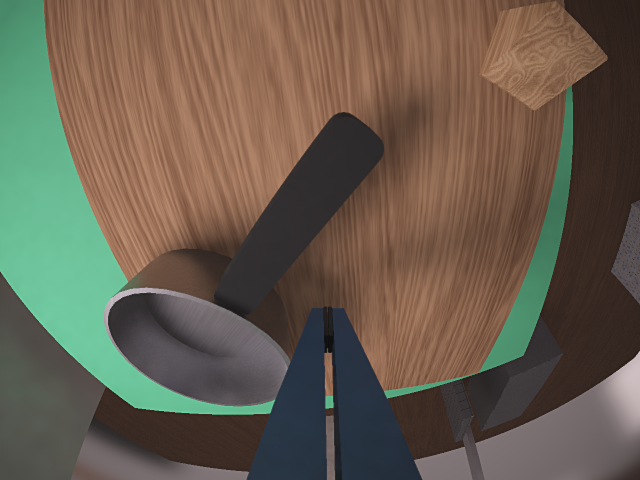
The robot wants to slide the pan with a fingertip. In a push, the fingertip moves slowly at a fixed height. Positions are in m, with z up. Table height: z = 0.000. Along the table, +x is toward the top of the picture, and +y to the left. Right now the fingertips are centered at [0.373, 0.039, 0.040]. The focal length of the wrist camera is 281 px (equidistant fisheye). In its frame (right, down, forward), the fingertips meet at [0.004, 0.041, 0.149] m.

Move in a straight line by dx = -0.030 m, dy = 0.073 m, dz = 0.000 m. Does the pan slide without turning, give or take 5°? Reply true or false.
true
